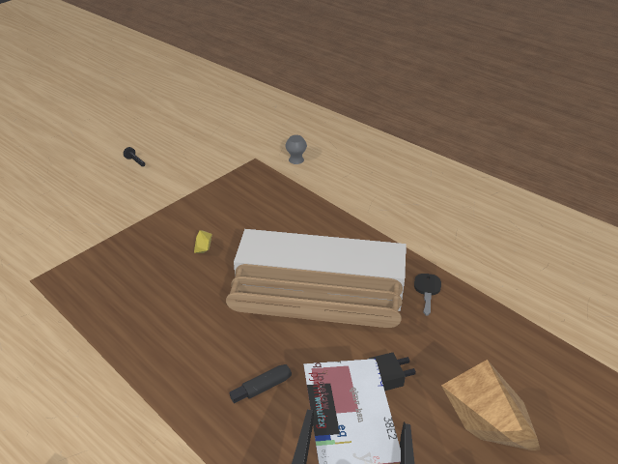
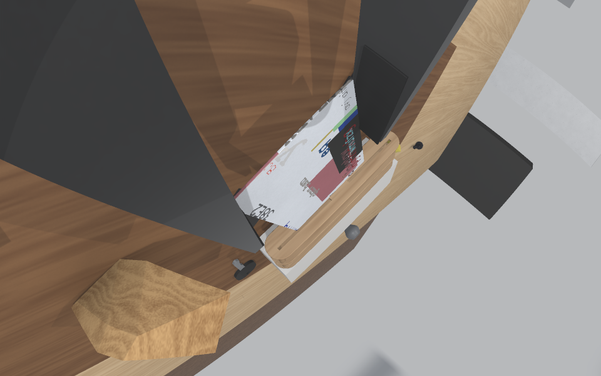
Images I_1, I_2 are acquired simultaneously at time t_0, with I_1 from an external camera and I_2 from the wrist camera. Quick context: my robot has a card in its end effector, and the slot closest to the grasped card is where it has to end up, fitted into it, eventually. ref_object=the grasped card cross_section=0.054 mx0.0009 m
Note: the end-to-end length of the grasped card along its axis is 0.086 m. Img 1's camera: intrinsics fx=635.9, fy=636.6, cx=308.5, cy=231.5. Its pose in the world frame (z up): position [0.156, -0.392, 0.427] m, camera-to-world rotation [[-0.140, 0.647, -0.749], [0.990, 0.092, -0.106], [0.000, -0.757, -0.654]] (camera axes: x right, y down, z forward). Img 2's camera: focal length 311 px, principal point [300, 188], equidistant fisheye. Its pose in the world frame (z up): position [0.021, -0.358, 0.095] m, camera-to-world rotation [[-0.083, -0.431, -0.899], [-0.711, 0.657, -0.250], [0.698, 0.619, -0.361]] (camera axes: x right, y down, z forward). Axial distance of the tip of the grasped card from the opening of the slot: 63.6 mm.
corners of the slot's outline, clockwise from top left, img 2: [277, 248], [329, 197], [331, 200], [279, 250]

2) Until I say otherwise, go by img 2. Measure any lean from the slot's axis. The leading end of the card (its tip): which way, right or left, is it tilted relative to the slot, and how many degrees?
Right, 10°

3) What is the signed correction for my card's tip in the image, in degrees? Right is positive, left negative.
-10°

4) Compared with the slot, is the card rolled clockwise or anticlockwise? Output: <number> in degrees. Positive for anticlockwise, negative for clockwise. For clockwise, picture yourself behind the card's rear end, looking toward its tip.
-2

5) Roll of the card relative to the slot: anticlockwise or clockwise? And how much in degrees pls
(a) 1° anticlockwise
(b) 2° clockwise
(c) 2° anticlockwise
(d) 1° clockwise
b
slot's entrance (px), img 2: [305, 223]
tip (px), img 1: [339, 361]

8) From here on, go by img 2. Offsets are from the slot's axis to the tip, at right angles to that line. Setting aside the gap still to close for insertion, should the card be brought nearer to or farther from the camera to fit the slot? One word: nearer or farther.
farther

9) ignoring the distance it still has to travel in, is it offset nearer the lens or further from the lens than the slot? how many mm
nearer the lens, 7.4 mm

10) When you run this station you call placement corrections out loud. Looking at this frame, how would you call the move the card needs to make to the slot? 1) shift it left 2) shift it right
1

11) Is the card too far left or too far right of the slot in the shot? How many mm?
Right, 17.8 mm
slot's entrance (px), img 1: [357, 314]

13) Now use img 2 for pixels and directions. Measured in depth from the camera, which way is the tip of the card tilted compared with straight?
Away from the camera
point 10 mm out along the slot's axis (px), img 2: [304, 219]
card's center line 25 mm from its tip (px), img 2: [323, 185]
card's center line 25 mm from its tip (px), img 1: [345, 388]
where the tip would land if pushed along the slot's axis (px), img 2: [329, 230]
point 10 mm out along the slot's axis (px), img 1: [356, 323]
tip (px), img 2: [330, 195]
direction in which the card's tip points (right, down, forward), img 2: [0.23, 0.21, 0.95]
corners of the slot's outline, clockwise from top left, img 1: [324, 309], [391, 316], [391, 318], [324, 311]
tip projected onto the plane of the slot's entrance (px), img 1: [348, 298]

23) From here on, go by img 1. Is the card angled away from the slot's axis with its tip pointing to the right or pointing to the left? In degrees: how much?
15° left

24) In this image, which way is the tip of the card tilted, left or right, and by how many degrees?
Left, 15 degrees
